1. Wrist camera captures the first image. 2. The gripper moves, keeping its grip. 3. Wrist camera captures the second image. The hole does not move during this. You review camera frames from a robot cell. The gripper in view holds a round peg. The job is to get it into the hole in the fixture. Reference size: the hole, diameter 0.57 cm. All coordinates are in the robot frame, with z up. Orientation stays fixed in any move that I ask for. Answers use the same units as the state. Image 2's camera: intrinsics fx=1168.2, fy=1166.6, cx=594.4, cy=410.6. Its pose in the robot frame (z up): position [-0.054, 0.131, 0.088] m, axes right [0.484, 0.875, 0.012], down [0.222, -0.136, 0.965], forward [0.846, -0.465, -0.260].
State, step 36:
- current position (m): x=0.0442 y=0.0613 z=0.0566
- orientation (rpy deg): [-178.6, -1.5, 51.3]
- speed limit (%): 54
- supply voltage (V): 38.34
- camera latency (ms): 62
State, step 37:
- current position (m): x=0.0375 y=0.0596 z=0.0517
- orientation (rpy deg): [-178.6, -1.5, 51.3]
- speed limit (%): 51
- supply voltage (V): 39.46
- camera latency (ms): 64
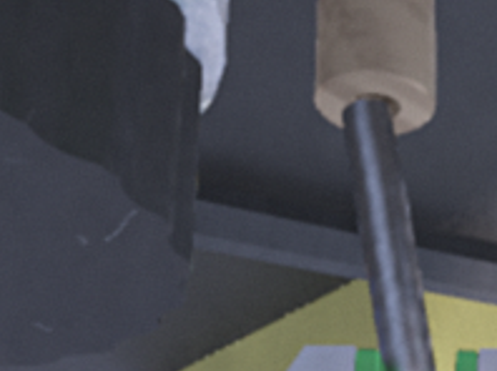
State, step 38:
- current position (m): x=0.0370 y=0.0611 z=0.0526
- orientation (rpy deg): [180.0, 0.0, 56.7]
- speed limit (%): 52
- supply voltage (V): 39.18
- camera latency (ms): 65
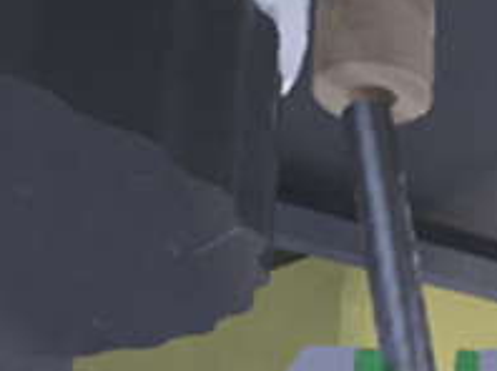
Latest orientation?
[180.0, 0.0, 56.7]

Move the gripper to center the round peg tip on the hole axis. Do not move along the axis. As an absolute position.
x=0.0410 y=0.0587 z=0.0526
